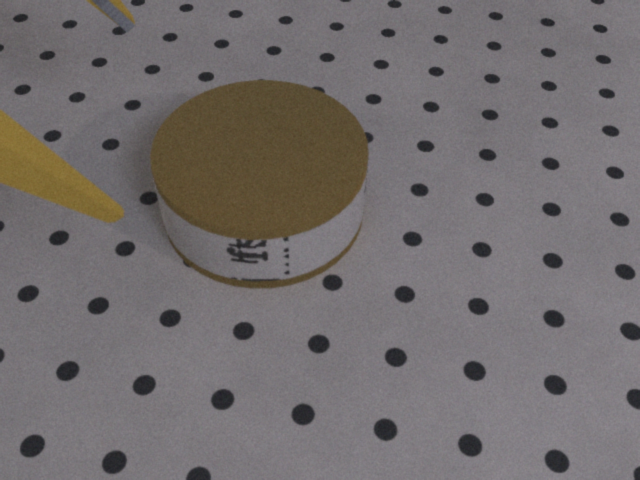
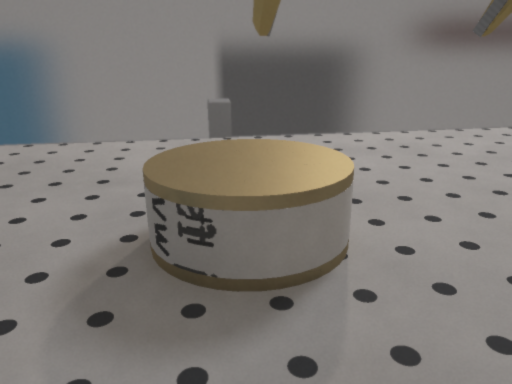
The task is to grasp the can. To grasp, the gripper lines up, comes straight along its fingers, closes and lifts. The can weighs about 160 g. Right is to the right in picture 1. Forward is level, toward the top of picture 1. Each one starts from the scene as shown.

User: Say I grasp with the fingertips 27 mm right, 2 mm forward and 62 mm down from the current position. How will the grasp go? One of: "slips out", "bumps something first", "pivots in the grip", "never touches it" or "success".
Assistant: bumps something first

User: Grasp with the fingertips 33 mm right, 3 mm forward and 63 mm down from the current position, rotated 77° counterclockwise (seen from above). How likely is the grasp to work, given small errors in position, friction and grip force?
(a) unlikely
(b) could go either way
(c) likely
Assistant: a

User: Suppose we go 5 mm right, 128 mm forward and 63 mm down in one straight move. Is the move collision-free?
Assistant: No.

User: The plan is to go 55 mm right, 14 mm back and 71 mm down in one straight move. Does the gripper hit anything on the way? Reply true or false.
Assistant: true
